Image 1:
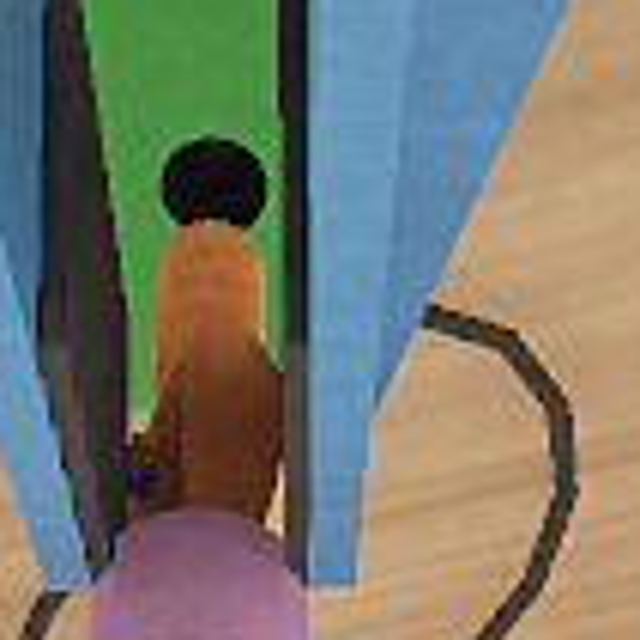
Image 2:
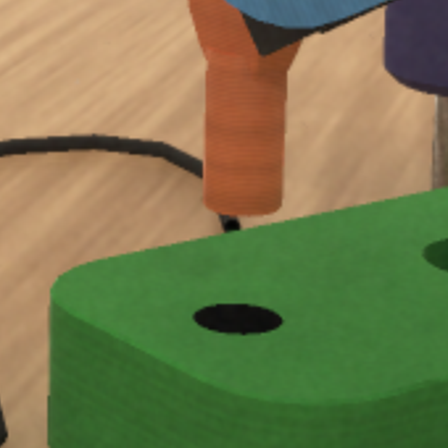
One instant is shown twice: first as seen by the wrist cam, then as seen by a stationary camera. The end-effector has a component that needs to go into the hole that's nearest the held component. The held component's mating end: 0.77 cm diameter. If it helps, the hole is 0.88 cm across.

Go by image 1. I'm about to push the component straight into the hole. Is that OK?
Yes. It's lined up and straight, so push it straight in.
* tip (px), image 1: (211, 264)
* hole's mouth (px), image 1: (214, 188)
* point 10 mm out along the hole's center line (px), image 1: (212, 253)
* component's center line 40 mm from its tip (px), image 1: (200, 595)
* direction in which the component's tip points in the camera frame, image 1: [-0.02, -0.70, 0.71]
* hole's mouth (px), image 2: (237, 318)
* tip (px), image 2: (242, 205)
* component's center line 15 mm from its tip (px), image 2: (247, 55)
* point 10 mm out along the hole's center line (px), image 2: (241, 221)
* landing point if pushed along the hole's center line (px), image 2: (238, 318)
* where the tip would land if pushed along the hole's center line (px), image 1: (214, 187)
